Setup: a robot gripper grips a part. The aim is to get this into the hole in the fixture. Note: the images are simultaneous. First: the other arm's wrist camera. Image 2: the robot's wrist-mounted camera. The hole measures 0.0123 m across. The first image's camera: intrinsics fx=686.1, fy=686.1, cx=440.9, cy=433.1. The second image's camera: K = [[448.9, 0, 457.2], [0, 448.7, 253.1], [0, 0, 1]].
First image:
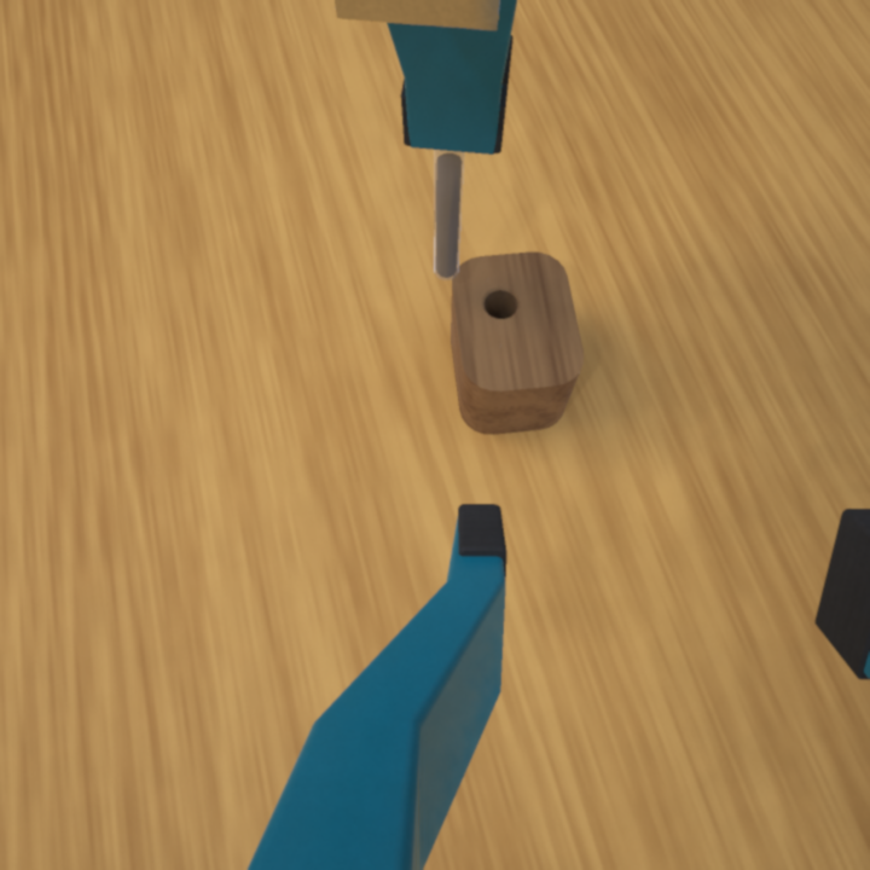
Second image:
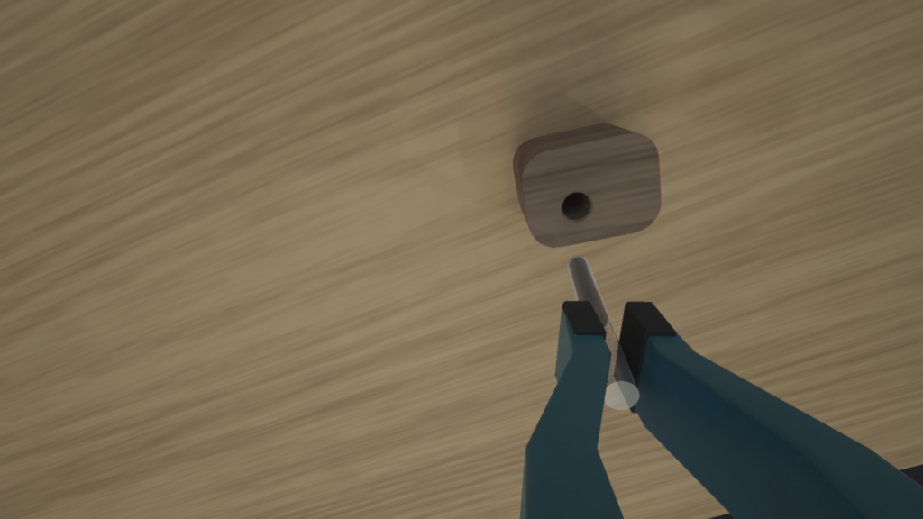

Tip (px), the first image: (446,271)
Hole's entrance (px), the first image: (501,303)
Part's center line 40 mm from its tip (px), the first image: (448,179)
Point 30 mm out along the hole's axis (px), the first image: (508,251)
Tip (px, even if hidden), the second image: (577,263)
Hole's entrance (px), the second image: (576,206)
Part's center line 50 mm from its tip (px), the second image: (597,326)
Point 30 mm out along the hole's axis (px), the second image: (596,229)
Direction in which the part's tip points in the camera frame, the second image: [0.12, -0.36, 0.92]
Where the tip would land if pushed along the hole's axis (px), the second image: (569,250)
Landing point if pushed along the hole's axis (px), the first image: (446,295)
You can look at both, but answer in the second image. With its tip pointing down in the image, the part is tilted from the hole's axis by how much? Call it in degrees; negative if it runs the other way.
0
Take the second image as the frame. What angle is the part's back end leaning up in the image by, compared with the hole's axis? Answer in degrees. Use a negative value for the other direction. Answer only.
0
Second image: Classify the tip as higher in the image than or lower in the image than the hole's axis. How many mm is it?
Lower, 20.2 mm
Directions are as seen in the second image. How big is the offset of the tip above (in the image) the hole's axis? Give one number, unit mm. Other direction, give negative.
-20.2
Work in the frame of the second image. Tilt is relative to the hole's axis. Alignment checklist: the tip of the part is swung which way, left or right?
right
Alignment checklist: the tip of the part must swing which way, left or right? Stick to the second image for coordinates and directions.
left
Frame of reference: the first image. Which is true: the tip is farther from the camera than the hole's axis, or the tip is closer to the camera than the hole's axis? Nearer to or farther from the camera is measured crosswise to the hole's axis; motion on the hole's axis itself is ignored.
Farther
